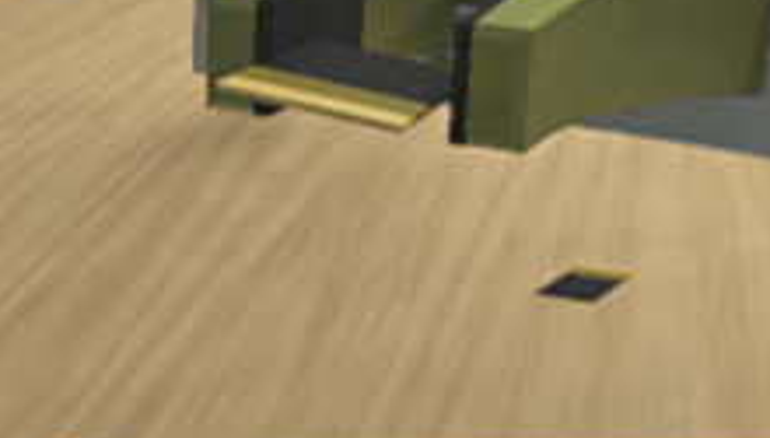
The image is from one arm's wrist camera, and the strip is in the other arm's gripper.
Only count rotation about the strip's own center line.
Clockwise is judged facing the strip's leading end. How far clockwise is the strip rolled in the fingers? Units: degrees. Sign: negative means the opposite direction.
4.6
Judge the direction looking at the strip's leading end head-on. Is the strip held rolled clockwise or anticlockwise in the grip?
Clockwise
